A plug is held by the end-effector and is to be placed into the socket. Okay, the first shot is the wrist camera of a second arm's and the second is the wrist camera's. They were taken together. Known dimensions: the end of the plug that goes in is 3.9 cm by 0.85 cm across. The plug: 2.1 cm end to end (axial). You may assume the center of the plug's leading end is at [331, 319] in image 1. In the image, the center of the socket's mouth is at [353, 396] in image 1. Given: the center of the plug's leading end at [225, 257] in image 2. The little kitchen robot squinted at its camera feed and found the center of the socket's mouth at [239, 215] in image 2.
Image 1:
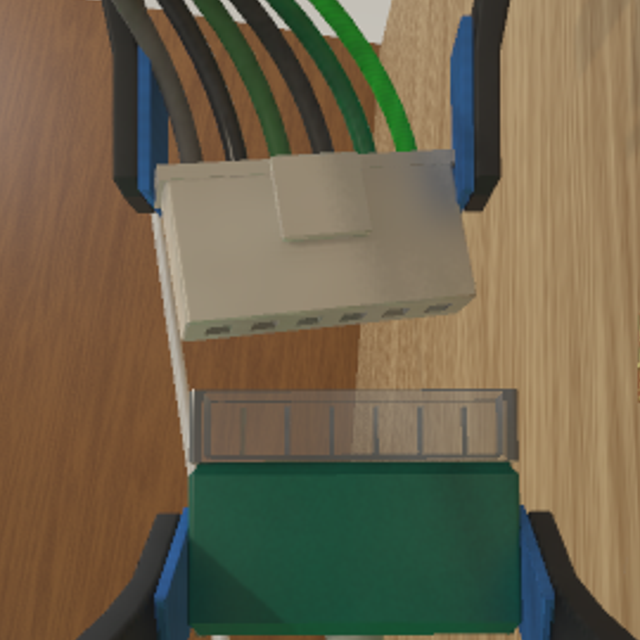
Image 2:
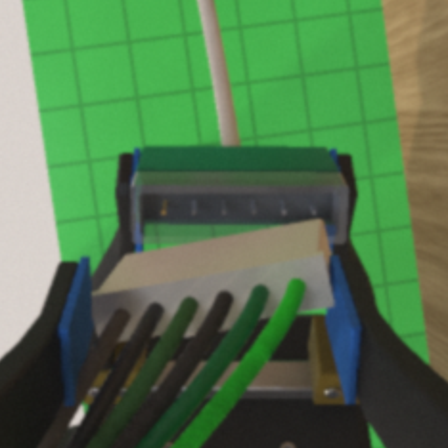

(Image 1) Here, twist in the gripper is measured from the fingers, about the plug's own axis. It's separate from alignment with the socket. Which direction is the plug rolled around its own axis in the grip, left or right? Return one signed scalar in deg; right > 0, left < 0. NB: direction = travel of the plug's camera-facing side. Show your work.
Across its leading end, its midline runs from [183, 333] to [468, 305]
Square in the fingers, that would run from [184, 343] to [476, 295]
So it's rolled about 14° right
So: 14
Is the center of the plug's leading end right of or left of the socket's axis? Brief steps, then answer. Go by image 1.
Leading end at [331, 319], socket at [353, 396]
Gap along the axis ≈ 9.6 mm
Pushed straight in, it lands at [331, 390]
Its miss has a component of 22.0 px left
Scale that way ≈ 7.5 px/mm
Offset = 22.0 / 7.5 = 2.9 mm
So: Left
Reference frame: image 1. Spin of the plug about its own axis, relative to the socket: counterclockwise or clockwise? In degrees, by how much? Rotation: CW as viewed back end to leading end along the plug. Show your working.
Across its leading end, its midline runs from [183, 333] to [468, 305]
Matched to the socket, that would run from [185, 343] to [476, 294]
So it's rolled about 15° counterclockwise
So: 15° counterclockwise
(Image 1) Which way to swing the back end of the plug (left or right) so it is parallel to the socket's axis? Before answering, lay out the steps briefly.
Leading end at [331, 319]
20 mm back along its center line: [306, 176]
If it were straight, that would be at [331, 172]
The difference has a component of 24.5 px left
At about 7.45 px/mm, that's 24.5 / 7.45 = 3.3 mm
Its back end leans asin(3.3 / 20) = 9° that way, so its leading end points right
So: Right
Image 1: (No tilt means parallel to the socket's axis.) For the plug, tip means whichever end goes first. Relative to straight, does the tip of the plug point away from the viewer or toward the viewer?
toward
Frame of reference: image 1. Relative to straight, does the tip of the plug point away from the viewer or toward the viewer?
toward
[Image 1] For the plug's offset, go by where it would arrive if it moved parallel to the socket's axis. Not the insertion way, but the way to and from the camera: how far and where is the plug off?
5.1 mm too close to the camera
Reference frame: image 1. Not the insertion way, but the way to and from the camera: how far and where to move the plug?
5.1 mm farther from the camera
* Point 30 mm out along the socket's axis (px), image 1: [352, 182]
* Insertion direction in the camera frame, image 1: [0.01, 0.99, -0.11]
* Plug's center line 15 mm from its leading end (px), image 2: [213, 288]
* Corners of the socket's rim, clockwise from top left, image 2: [138, 193], [340, 193], [338, 236], [139, 236]
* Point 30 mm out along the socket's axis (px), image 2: [246, 277]
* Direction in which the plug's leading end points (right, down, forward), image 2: [0.16, -0.26, 0.95]
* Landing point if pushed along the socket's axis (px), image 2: [224, 239]
